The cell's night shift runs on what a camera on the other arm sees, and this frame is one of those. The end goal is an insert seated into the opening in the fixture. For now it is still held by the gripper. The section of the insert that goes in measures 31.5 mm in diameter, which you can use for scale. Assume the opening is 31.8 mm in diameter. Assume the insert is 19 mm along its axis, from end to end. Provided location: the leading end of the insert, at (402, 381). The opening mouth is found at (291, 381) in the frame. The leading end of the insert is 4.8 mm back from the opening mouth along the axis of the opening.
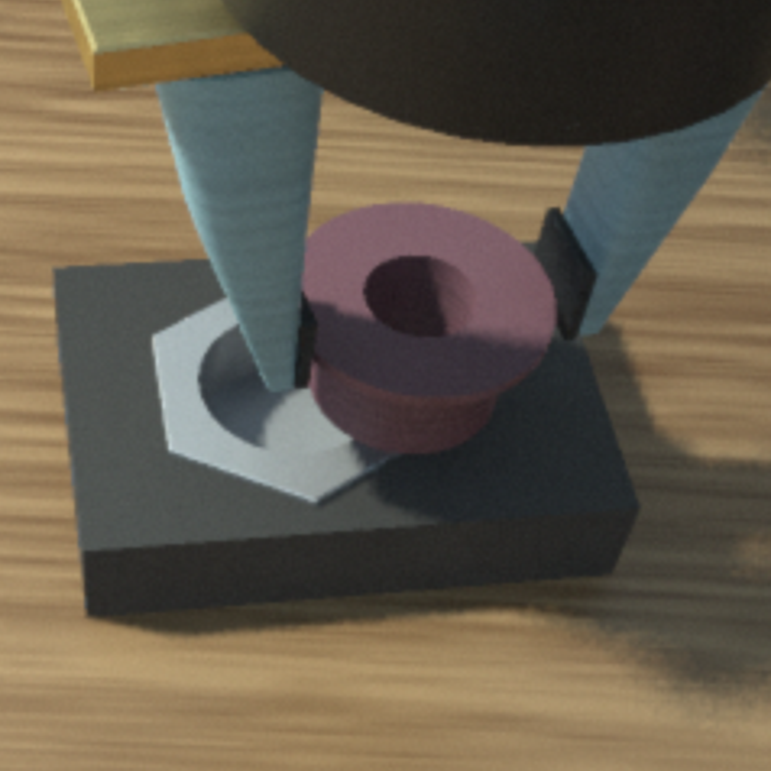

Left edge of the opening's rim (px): (199, 367)

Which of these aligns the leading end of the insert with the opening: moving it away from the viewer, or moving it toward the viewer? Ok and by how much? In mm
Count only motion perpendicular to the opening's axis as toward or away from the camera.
0.5 mm away
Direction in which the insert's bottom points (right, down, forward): [-0.05, 0.53, 0.85]
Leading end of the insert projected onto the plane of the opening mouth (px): (398, 400)
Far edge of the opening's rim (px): (303, 315)
